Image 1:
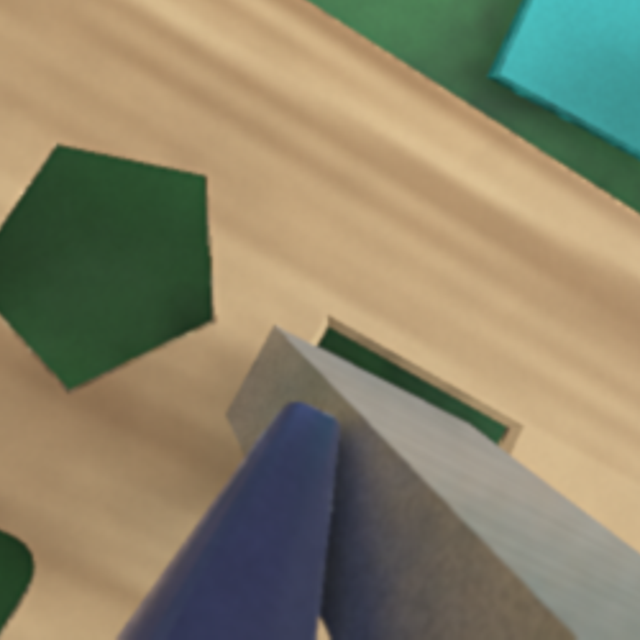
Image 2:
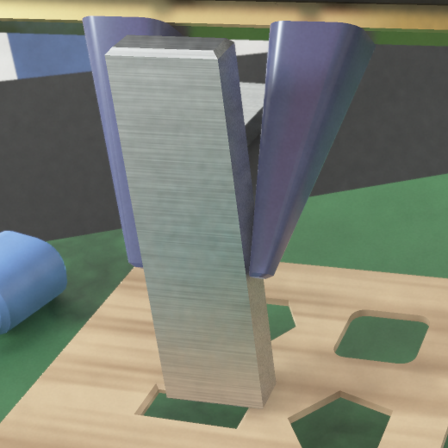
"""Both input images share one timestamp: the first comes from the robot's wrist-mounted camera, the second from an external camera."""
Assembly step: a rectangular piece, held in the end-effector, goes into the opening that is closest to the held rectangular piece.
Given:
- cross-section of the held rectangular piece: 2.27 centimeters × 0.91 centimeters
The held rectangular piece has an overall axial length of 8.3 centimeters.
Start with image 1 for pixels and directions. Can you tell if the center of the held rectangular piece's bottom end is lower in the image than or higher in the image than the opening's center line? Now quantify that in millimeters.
Higher, 1.9 mm
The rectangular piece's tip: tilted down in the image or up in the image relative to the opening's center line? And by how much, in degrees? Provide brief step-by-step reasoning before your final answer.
Tip at (348, 416)
30 mm back along its center line: (441, 516)
If it were straight, that would be at (443, 513)
The difference has a component of 2.6 px down in the image
At about 14.61 px/mm, that's 2.6 / 14.61 = 0.2 mm
Its rear end leans asin(0.2 / 30) = 0° that way
So: 0°
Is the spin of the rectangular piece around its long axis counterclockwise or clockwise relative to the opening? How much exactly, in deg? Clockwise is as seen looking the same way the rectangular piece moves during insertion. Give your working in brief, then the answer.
Across its tip, its midline runs from (332, 448) to (364, 384)
Matched to the opening, that would run from (331, 448) to (365, 384)
So it's rolled about 2° counterclockwise
So: Counterclockwise, 2°
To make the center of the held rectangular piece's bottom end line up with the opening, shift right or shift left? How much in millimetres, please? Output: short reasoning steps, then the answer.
Tip at (348, 416), opening at (400, 424)
Gap along the axis ≈ 2.9 mm
Pushed straight in, it lands at (342, 409)
Its miss has a component of 58.7 px left
Scale that way ≈ 9.54 px/mm
Offset = 58.7 / 9.54 = 6.2 mm
So: Right, 6.2 mm
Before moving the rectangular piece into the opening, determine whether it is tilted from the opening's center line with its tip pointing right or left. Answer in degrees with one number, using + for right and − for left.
0
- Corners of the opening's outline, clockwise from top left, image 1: (329, 326), (513, 430), (469, 518), (278, 417)
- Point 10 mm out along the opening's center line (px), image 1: (429, 449)
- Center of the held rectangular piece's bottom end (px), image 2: (222, 394)
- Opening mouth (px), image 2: (195, 405)
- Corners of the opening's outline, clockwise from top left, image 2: (157, 386), (251, 398), (235, 425), (139, 412)
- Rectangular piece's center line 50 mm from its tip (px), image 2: (192, 197)
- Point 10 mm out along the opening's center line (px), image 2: (189, 369)
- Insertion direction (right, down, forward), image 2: [0.06, 0.87, 0.50]
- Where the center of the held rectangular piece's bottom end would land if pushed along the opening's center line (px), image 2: (224, 404)
